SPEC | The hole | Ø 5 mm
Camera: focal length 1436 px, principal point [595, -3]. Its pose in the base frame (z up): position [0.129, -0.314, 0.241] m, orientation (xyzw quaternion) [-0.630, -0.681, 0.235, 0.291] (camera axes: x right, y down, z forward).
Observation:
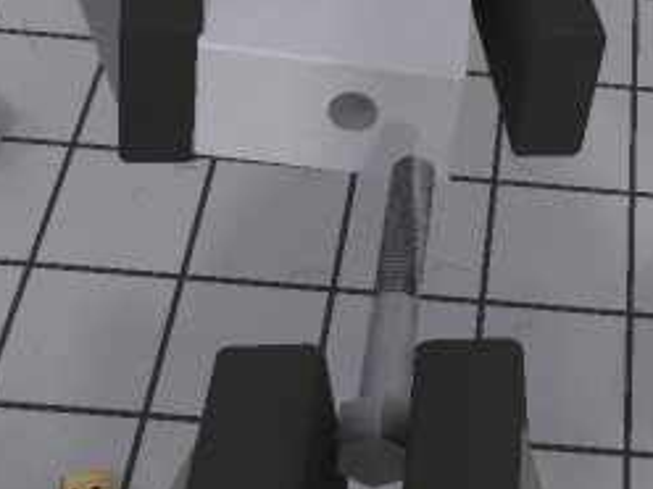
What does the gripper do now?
Swing the held part's rear end 2 deg to the near side, pivoting on its leading end. Move the held part 0.0064 m left and 0.0033 m to the far side. Then guide it straight in.

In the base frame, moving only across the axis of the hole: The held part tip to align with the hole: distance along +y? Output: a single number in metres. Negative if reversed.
-0.0067

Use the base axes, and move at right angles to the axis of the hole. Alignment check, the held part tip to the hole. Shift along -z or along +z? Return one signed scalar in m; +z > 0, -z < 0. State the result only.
-0.0026

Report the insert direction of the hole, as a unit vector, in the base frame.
[-0.97, -0.04, -0.22]

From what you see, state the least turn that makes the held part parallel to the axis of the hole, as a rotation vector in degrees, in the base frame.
[0, -2, 1]

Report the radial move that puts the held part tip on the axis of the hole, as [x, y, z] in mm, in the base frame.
[0.9, -6.7, -2.6]

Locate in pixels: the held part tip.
[413, 170]

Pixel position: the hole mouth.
[352, 112]

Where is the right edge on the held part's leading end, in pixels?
[435, 173]

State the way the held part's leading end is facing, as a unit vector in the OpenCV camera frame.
[-0.01, -0.59, 0.81]

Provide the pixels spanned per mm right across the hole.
10.3

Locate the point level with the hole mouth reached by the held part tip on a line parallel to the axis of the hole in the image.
[422, 94]

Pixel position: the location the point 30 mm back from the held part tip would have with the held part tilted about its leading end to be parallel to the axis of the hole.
[383, 436]
